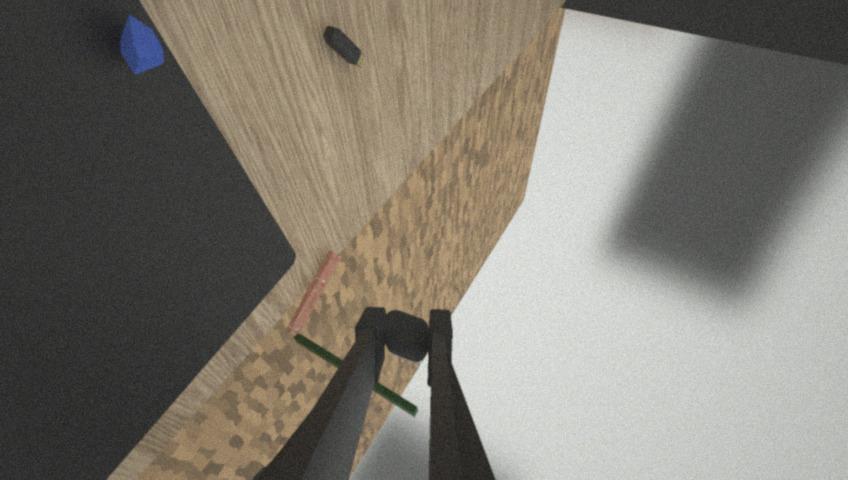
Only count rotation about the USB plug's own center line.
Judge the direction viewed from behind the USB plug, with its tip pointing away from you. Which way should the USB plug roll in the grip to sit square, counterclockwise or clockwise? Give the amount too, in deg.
counterclockwise, 19 deg
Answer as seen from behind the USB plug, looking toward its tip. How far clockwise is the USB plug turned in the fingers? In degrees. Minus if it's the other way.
19
